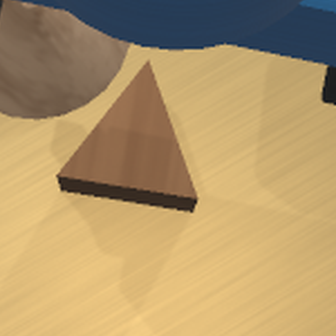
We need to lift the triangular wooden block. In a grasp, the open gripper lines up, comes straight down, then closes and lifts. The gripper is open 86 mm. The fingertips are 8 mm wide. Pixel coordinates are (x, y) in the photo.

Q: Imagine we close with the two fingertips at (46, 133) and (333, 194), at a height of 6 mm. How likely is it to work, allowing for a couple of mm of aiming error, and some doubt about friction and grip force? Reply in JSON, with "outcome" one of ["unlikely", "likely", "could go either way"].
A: {"outcome": "could go either way"}
